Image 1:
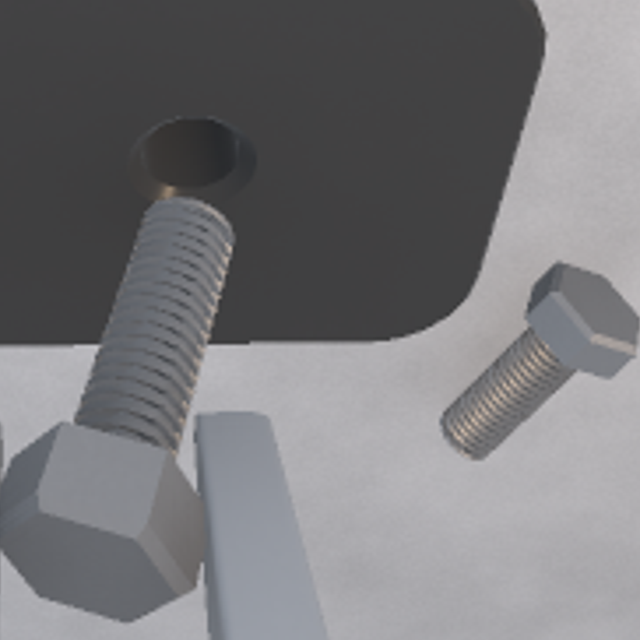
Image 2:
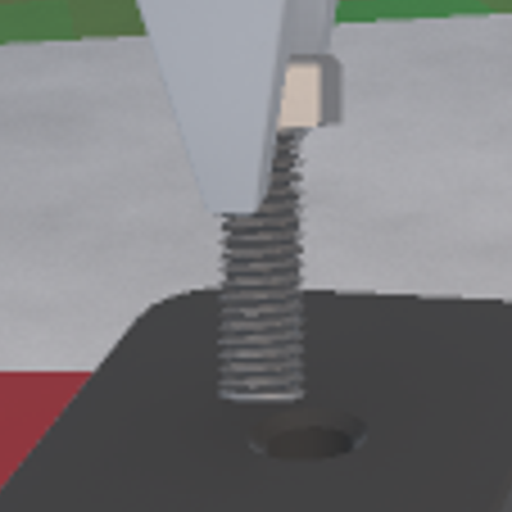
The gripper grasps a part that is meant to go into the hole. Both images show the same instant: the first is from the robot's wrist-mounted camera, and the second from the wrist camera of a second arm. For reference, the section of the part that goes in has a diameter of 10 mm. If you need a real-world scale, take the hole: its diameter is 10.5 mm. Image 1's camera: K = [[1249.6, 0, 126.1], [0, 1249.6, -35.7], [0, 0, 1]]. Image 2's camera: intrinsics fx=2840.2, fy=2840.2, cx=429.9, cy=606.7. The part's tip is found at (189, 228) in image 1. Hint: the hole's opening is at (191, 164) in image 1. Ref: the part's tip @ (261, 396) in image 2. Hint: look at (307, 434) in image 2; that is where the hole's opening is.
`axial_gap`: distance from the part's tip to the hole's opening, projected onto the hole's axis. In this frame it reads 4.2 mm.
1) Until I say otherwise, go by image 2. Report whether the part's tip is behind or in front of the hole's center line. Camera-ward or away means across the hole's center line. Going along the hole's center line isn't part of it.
behind
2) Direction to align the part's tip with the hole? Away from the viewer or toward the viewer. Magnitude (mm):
1.8 mm toward
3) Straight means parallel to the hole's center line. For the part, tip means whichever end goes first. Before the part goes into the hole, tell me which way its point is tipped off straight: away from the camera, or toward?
Toward
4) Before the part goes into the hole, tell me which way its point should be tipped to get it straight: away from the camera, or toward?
Away
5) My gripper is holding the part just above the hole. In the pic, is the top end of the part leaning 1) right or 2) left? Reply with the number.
1
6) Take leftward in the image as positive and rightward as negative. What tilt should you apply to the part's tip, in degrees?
-4°
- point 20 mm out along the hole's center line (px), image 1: (209, 319)
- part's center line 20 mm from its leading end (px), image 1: (140, 387)
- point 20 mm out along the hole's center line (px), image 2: (296, 268)
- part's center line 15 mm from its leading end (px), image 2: (262, 262)
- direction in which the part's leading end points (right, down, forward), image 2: [-0.01, 0.98, 0.20]
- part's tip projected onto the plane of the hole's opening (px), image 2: (264, 430)
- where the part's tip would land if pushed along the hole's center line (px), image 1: (186, 199)
